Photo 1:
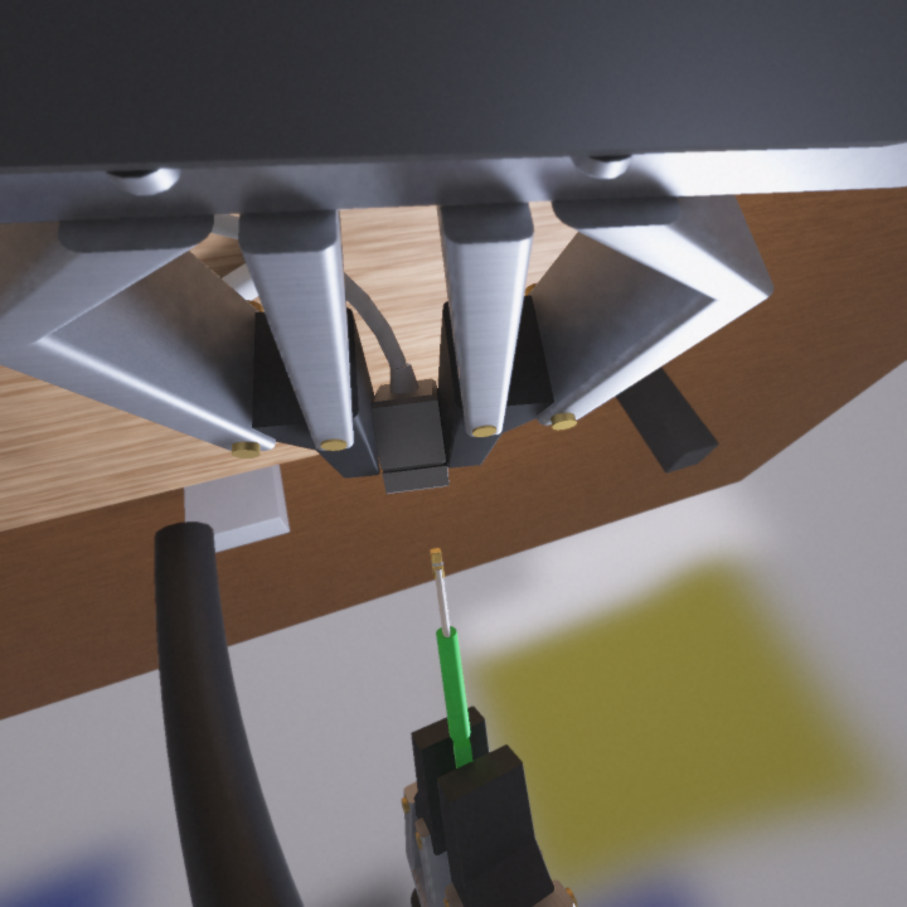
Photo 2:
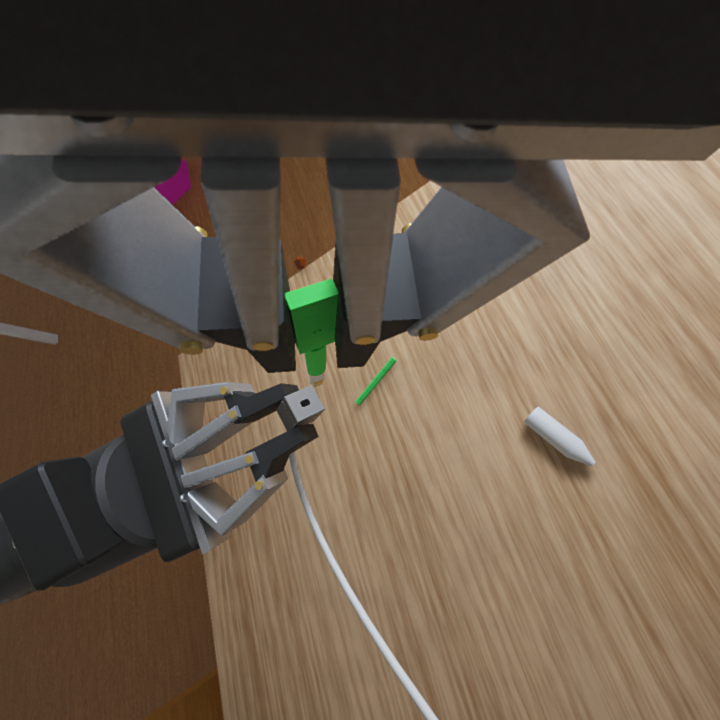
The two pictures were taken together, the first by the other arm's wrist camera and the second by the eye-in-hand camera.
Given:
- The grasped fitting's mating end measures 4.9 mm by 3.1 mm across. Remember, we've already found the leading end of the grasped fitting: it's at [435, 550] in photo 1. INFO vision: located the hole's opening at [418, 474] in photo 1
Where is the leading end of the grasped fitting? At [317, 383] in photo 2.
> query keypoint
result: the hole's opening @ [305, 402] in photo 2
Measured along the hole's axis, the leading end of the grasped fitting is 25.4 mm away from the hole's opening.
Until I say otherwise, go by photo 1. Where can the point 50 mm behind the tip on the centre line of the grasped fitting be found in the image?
[457, 711]
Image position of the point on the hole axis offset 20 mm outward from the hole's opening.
[428, 535]
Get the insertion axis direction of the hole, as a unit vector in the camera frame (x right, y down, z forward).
[-0.12, -0.91, -0.40]
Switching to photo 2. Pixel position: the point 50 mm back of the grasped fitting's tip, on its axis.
[315, 348]
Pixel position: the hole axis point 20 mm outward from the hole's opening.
[315, 389]
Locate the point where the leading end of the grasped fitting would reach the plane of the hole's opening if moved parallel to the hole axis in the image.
[304, 401]
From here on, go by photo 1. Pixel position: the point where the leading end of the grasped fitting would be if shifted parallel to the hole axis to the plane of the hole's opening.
[423, 474]
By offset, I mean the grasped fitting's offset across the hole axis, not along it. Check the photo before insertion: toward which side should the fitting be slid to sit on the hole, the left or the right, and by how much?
The left, 1.2 mm
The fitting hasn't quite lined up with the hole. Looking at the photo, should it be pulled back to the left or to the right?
It should be pulled back to the left.
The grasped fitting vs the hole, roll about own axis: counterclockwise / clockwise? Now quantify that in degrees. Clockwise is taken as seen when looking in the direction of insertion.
Unclear from this view: probably between 11.0 degrees clockwise and 17.0 degrees counterclockwise. I'd look again from closer, or from another side.
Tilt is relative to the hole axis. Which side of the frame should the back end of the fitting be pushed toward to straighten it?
Right
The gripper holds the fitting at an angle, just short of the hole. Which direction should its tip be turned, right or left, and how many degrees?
Left, 1.6 degrees
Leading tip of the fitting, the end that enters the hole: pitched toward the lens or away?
Away
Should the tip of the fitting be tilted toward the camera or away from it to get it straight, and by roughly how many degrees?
Toward the camera, 20.2°
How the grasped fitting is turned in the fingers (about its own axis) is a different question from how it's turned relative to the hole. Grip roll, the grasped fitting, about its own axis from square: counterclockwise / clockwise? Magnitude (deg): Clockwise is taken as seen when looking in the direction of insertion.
Unclear from this view: probably between 14.0 degrees counterclockwise and 43.0 degrees counterclockwise. I'd look again from closer, or from another side.
